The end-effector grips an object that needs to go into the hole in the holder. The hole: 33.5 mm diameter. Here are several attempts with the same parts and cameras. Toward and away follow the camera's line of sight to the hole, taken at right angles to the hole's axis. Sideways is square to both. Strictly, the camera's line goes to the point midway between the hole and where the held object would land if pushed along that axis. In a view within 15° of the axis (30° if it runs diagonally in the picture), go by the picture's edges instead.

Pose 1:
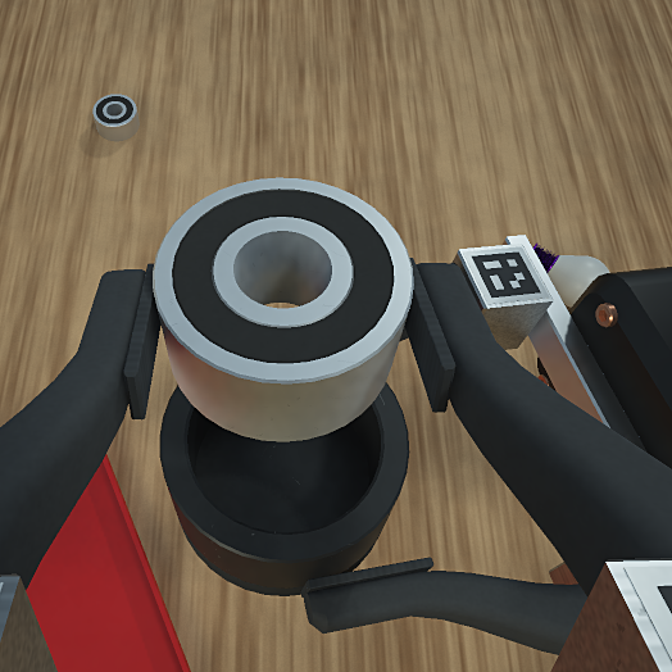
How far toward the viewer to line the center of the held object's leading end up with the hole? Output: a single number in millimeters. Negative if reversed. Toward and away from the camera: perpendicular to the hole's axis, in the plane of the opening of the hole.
4.7
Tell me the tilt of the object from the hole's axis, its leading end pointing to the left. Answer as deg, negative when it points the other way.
0
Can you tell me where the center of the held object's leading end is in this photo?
(280, 337)
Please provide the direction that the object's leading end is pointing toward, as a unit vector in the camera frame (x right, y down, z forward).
[0.01, 0.57, 0.82]
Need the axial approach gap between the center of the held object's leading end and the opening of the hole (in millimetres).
23.5 mm

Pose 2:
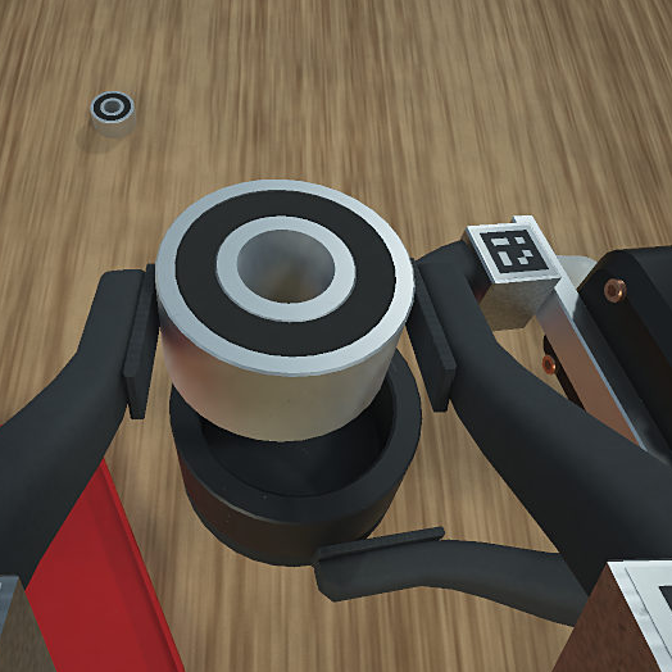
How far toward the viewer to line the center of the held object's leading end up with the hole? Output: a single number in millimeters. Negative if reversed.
-0.6
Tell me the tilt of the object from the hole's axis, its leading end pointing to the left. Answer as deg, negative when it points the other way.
3
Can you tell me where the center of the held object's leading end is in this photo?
(276, 338)
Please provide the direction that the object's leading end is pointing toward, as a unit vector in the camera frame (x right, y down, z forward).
[-0.06, 0.61, 0.79]
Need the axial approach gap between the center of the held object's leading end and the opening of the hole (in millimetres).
19.0 mm

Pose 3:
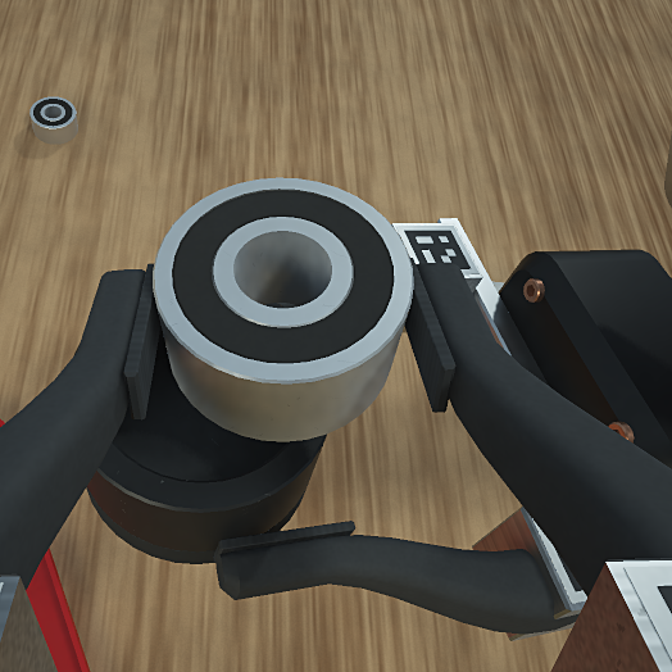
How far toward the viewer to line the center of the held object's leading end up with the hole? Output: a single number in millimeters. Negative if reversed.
1.5
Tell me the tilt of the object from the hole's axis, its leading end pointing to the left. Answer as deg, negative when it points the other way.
-6
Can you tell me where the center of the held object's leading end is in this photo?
(280, 337)
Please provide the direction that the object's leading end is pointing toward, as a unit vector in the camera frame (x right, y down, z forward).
[0.01, 0.57, 0.82]
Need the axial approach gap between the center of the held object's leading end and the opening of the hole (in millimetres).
12.7 mm

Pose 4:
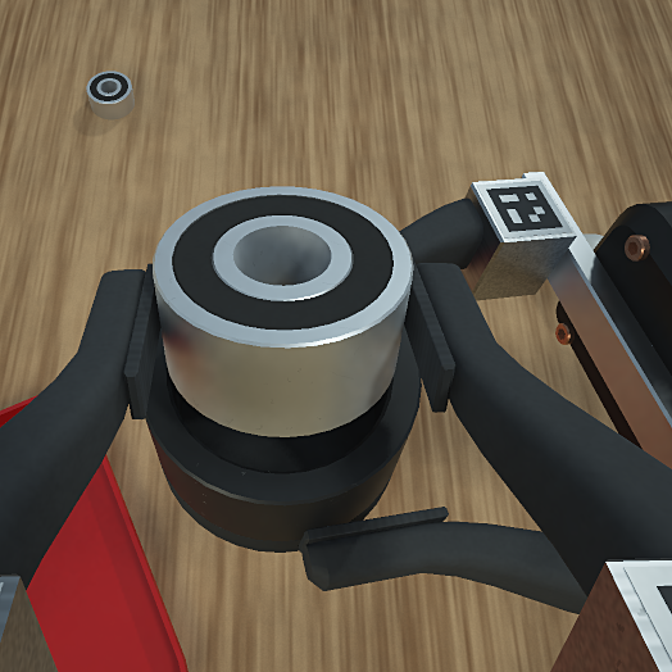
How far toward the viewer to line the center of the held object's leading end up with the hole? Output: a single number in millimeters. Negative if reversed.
-0.1
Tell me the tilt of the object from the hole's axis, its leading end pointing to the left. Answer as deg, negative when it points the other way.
-1
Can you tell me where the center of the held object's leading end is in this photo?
(280, 344)
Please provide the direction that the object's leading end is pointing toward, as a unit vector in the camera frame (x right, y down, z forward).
[0.01, 0.74, 0.68]
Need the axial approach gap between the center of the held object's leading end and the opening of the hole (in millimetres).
6.3 mm

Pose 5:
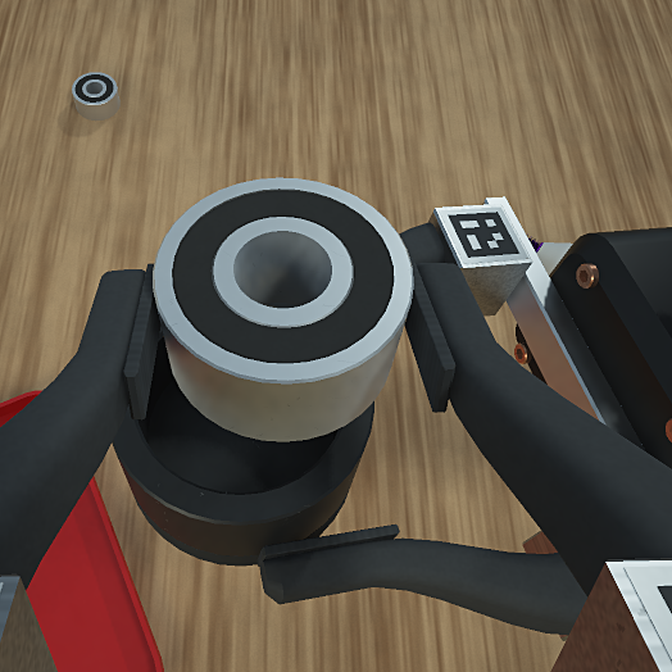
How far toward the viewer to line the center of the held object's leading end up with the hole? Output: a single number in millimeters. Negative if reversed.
2.6
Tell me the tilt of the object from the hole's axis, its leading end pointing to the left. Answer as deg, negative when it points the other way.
-1
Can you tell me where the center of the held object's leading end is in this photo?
(280, 337)
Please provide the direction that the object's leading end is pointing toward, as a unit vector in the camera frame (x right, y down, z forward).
[0.01, 0.57, 0.82]
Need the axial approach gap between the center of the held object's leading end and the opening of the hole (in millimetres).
11.8 mm

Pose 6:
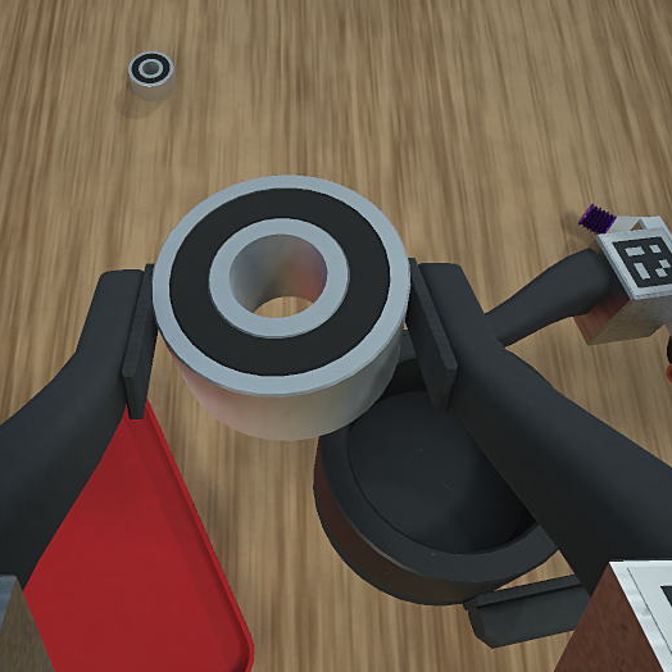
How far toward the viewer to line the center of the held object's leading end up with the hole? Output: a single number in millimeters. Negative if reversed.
0.9
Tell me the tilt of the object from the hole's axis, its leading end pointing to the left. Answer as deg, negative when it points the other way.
-4
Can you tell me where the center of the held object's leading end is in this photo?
(287, 333)
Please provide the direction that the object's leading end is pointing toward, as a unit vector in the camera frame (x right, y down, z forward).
[0.11, 0.48, 0.87]
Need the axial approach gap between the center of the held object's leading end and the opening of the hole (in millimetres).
18.6 mm

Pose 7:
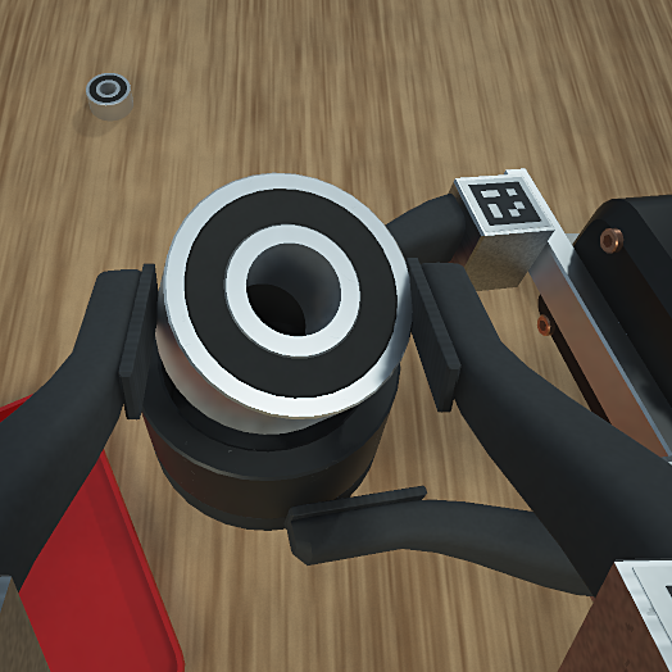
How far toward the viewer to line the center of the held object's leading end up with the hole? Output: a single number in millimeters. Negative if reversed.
0.0
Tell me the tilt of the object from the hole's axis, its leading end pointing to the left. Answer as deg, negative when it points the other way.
13
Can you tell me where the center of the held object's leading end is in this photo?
(265, 323)
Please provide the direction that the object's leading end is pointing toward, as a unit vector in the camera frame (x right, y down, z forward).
[-0.22, 0.28, 0.93]
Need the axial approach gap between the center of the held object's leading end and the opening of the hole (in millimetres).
7.8 mm
